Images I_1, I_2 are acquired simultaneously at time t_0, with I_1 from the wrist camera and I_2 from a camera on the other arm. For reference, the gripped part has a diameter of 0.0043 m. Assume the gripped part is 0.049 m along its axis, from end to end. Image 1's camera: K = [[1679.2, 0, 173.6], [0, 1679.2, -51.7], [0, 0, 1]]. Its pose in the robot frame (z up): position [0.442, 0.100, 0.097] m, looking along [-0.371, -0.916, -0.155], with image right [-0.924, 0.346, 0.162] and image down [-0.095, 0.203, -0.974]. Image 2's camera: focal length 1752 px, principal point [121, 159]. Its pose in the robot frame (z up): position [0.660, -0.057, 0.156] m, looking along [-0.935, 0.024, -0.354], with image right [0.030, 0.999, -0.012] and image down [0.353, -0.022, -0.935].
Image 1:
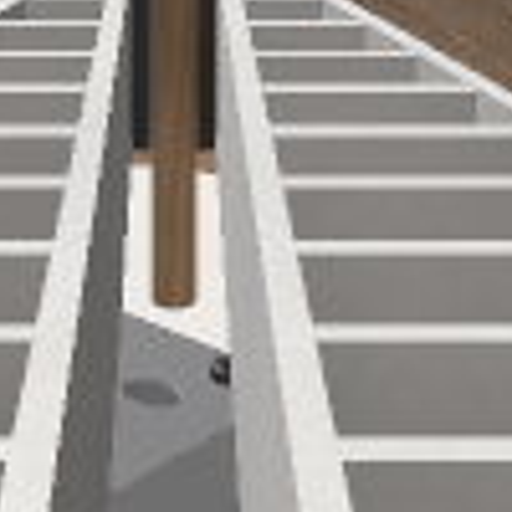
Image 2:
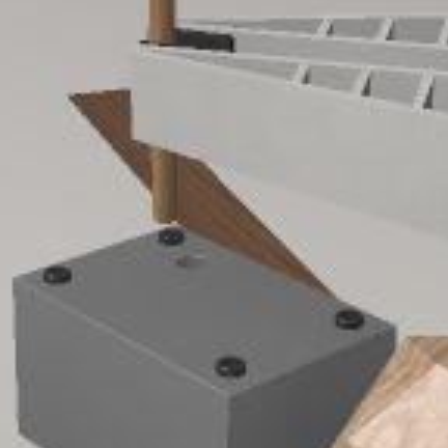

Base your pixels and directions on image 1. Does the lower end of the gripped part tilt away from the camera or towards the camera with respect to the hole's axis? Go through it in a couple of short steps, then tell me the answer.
If it were straight, the gripped part would be seen about 69° from end-on
It's seen about 67° from end-on
Its back end leans 69 - 67 = 2° towards the camera, so its lower end points away from the camera
=> away
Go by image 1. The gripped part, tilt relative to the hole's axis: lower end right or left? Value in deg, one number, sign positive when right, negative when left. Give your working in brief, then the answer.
Lower end at [174, 300]
20 mm back along its center line: [174, 103]
If it were straight, that would be at [207, 103]
The difference has a component of 33.4 px left
At about 10.48 px/mm, that's 33.4 / 10.48 = 3.2 mm
Its back end leans asin(3.2 / 20) = 9° that way, so its lower end points right
=> +9
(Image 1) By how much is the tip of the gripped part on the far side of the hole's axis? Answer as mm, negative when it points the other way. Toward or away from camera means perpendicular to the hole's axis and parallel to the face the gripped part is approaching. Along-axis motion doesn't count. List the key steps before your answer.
Image 1: lower end at [174, 300], hole at [152, 392]
Image 2: lower end at [165, 217], hole at [192, 261]
Let g be the gap along the axis, d the offset away from image 1's camera, and s the offset to the right in image 1
s ≈ 0.5 mm
In image 1 it looks 8.9 mm out along the axis: 0.92 g + 0.4 d = 8.9
In image 2 it looks -4.7 mm across the axis (right is positive): -0.94 d + 0.34 s = -4.7
Solving: g = 7.4 mm, d = 5.2 mm
=> +5.2
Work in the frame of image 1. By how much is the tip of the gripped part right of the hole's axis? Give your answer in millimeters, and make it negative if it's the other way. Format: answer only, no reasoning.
+0.5
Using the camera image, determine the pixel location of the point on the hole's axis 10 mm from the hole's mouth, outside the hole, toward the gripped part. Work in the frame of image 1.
[169, 293]
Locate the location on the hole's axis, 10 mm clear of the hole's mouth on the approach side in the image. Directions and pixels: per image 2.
[192, 208]
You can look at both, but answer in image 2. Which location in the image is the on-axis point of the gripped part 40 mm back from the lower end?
[162, 9]
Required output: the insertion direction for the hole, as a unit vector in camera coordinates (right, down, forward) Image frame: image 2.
[0.01, 0.94, 0.35]
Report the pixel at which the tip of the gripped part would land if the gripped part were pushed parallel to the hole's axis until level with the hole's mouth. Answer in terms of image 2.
[165, 256]
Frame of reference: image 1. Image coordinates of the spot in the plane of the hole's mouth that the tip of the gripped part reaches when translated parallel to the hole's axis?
[161, 371]
